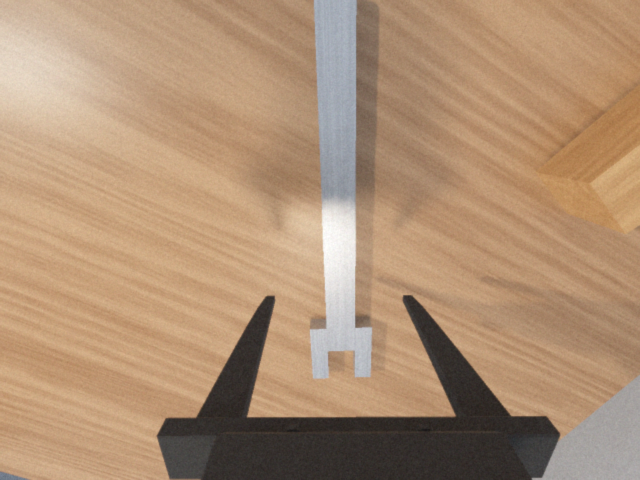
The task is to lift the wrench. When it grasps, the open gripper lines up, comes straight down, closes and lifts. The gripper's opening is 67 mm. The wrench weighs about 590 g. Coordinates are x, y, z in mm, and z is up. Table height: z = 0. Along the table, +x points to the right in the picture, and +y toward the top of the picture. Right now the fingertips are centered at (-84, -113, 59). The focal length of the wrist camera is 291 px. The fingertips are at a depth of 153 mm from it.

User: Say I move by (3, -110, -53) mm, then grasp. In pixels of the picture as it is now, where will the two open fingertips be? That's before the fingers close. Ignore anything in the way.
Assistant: (295, 376) and (376, 376)

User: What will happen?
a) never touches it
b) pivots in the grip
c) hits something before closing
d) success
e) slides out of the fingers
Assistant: a
